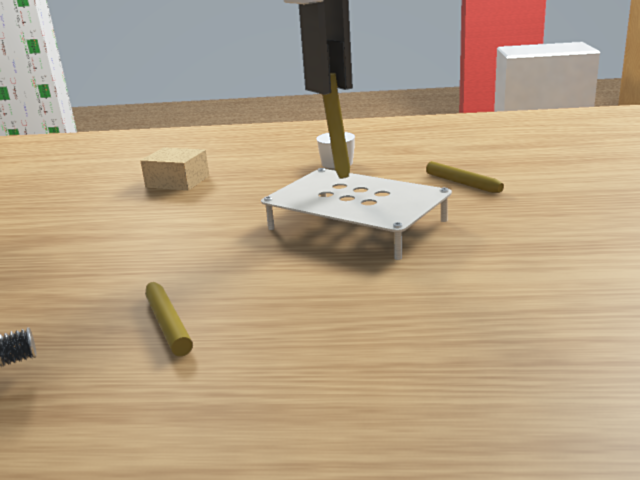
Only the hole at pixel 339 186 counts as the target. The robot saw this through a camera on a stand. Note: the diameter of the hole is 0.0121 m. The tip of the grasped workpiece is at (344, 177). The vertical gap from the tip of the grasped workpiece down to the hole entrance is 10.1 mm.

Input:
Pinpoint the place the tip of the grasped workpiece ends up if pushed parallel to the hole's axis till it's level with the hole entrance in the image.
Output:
(344, 190)
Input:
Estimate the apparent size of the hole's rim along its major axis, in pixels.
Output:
16 px
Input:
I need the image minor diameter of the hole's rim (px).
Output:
6 px
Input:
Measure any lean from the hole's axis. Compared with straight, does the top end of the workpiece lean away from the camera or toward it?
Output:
away
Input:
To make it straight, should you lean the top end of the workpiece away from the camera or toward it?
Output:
toward
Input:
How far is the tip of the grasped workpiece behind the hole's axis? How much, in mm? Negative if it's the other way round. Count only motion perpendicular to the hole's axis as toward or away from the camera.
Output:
-9.1
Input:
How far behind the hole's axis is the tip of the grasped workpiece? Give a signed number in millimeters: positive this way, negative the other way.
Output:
-9.1
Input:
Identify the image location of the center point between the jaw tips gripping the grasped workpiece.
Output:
(328, 89)
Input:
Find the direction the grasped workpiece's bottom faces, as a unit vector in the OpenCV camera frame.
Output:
[0.17, 0.93, 0.31]
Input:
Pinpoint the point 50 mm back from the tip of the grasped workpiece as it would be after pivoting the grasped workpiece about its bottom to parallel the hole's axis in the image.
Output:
(340, 111)
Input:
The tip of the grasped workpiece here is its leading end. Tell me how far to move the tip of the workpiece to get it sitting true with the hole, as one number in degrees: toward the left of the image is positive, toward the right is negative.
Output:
6.0°
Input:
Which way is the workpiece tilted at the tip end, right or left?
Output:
Right
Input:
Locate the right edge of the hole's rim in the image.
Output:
(347, 185)
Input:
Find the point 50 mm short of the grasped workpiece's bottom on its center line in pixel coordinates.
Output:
(333, 110)
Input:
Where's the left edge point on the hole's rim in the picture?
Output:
(331, 186)
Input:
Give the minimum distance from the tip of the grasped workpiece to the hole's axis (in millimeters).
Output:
9.8 mm
